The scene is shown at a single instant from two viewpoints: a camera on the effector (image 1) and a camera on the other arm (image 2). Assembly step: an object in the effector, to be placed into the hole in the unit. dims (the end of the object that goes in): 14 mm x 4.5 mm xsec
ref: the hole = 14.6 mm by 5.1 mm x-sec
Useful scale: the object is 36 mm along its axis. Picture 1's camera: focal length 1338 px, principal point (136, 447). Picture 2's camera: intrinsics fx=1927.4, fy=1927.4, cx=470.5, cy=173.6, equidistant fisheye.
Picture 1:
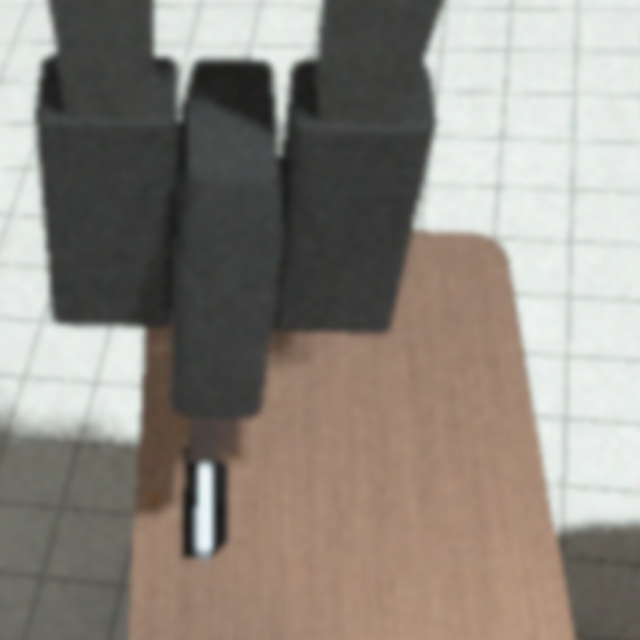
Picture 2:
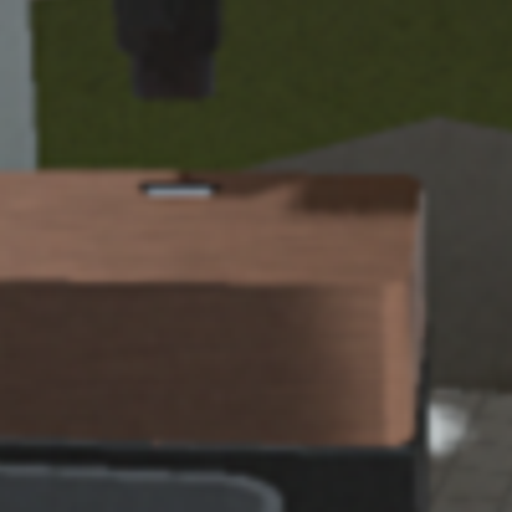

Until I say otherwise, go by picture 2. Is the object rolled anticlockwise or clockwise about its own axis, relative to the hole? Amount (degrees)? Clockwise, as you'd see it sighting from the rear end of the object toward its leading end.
0.0°

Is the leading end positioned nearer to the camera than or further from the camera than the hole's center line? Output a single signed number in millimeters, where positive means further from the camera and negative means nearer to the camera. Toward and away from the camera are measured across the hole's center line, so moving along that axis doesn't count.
-0.2

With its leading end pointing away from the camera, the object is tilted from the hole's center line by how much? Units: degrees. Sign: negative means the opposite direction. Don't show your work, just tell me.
+0.4
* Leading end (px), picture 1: (212, 406)
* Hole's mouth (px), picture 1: (205, 502)
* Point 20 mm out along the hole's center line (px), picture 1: (211, 389)
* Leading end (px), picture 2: (173, 95)
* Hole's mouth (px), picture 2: (179, 188)
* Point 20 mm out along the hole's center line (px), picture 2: (172, 80)
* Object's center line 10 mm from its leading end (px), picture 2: (170, 40)
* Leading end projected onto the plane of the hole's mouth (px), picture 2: (178, 188)
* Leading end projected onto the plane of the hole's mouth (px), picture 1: (207, 502)
